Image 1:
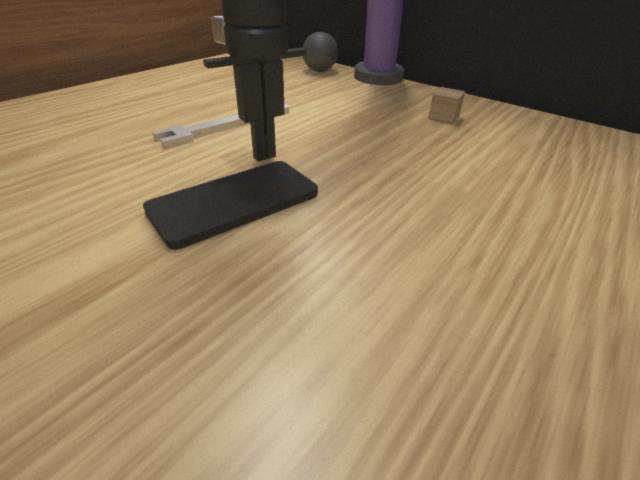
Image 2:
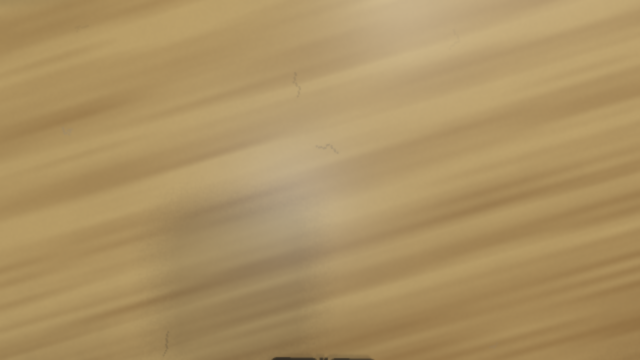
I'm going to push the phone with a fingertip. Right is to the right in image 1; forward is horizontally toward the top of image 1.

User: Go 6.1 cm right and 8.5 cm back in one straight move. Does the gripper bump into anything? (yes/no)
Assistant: yes
